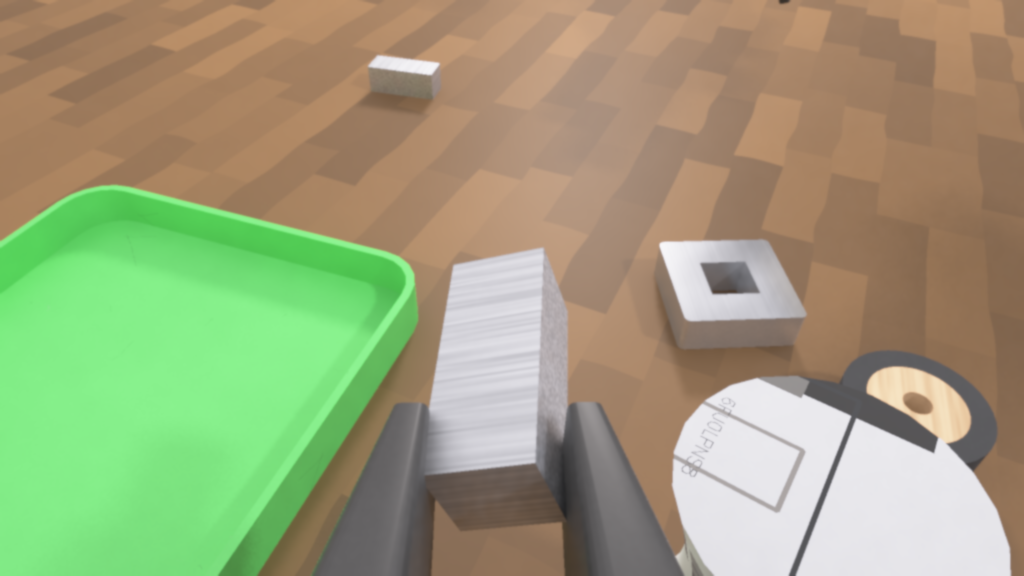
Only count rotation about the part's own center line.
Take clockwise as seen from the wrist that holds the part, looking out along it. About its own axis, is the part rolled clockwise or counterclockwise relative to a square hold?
counterclockwise
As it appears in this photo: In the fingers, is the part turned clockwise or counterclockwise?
counterclockwise
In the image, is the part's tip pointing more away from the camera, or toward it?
away
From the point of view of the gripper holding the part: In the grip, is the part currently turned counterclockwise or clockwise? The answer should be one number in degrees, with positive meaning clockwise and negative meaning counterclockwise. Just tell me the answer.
-18
